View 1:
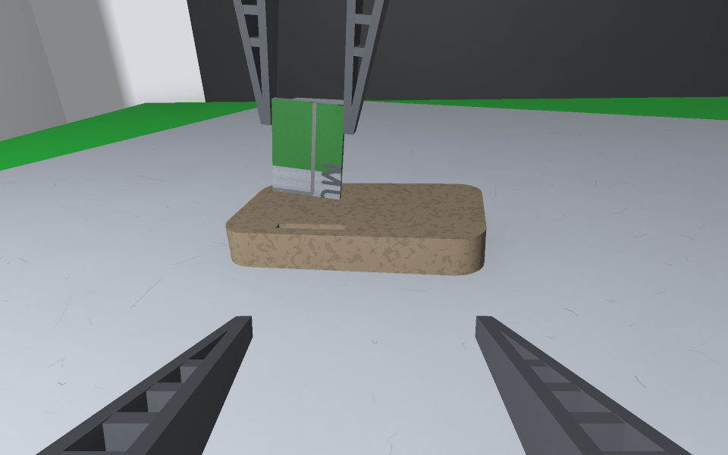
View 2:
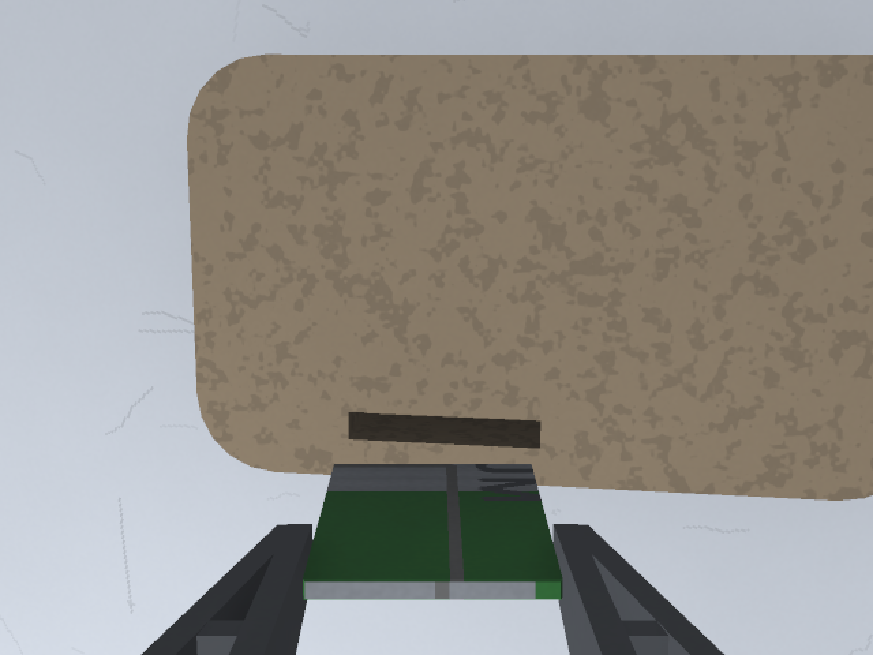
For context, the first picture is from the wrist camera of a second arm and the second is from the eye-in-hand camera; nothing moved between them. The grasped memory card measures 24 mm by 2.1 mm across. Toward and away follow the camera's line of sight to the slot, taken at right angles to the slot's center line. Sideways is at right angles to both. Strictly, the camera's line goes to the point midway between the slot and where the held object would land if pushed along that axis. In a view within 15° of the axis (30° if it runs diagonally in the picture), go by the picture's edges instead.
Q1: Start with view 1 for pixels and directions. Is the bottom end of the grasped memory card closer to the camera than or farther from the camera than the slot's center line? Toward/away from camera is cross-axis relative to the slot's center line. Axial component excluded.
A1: closer

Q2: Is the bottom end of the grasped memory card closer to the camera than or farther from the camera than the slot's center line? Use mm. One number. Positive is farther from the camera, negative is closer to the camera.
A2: -1.3

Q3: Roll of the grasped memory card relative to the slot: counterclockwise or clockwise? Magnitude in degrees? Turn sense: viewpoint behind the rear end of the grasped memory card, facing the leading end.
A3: 0°

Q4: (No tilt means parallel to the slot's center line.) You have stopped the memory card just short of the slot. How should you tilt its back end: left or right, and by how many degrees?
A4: Left, 7°

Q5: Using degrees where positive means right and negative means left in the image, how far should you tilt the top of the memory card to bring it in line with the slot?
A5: -7°

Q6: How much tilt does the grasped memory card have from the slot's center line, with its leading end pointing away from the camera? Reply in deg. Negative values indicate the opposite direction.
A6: 3

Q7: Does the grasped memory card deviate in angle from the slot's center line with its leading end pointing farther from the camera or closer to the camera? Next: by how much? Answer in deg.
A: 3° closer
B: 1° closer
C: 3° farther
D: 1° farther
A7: C

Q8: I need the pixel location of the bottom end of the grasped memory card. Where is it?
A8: (306, 194)

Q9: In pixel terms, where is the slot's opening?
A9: (310, 226)

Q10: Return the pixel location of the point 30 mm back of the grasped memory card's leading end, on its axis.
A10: (308, 107)

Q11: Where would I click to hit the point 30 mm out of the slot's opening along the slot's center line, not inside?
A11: (302, 145)

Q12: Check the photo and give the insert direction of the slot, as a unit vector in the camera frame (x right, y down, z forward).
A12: [0.05, 0.91, 0.41]

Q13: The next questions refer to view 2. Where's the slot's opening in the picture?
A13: (443, 429)

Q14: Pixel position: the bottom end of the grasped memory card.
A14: (432, 471)

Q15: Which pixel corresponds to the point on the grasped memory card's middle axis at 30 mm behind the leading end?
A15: (432, 580)

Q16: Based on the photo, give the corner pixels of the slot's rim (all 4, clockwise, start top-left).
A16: (348, 411), (540, 420), (540, 448), (348, 439)

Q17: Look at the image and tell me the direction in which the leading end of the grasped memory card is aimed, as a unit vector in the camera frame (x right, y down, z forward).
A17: [0.00, -0.21, 0.98]

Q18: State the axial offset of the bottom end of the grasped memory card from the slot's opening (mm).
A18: 12.8 mm

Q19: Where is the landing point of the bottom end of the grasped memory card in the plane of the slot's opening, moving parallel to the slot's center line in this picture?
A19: (445, 439)

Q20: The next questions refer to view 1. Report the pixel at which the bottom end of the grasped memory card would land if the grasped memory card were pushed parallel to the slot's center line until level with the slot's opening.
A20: (310, 228)

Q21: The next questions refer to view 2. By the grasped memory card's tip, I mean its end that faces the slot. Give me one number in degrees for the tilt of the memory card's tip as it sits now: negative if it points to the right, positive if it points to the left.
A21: +7°
